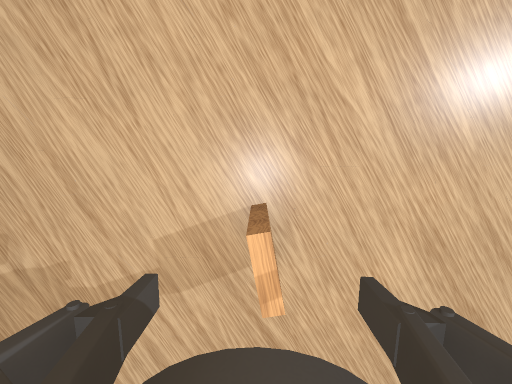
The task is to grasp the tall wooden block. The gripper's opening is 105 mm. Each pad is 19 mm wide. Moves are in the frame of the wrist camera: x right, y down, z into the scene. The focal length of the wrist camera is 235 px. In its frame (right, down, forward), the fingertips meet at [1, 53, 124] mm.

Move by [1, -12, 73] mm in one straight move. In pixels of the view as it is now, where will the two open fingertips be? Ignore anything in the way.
[196, 240] and [321, 241]

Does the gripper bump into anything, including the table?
No

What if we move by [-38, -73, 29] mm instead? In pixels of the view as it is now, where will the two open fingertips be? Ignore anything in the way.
[119, 160] and [280, 161]

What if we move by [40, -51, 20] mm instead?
[237, 194] and [410, 195]
